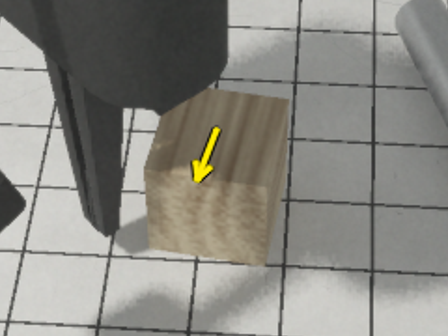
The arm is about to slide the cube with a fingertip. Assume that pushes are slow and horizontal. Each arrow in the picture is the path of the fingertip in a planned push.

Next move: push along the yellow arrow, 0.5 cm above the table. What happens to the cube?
It slides, and turns counterclockwise by about 20° (seen from above).
